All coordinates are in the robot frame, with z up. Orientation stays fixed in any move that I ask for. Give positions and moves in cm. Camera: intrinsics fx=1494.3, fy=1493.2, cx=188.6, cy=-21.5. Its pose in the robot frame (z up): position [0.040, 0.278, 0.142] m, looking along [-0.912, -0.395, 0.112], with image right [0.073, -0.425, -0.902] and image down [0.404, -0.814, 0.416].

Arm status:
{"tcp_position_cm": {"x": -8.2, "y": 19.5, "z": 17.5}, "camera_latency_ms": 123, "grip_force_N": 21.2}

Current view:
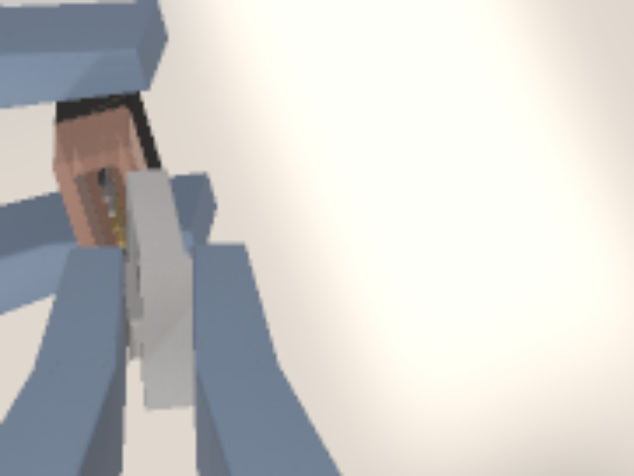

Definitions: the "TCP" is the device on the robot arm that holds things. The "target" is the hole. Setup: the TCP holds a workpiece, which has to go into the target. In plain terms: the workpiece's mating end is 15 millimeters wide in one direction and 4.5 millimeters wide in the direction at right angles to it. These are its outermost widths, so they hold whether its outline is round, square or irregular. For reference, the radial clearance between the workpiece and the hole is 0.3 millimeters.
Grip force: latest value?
21.2 N
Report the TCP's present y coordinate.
19.5 cm
